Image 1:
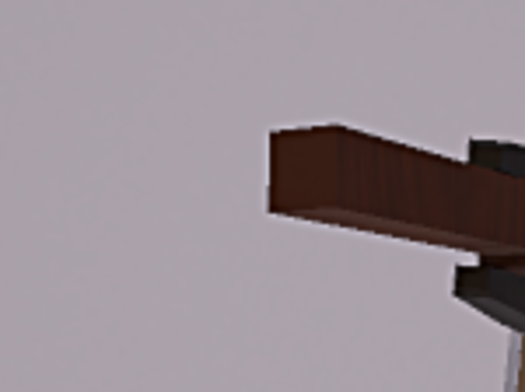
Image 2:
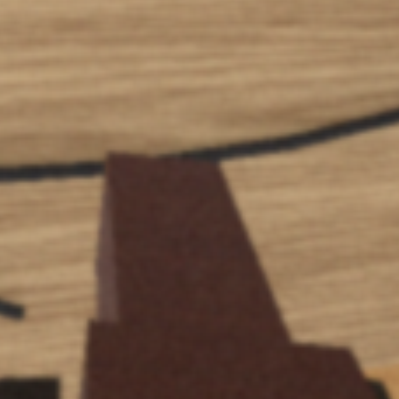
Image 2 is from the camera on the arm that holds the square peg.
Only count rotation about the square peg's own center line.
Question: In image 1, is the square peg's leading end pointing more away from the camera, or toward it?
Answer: toward

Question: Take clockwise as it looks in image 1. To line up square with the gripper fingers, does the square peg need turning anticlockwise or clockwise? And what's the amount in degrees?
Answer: 6.4 deg clockwise

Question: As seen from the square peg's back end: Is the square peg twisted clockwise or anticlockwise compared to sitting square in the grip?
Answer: clockwise

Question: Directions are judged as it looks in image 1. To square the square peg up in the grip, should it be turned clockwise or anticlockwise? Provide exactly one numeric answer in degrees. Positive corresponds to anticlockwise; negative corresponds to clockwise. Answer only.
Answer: -6.4
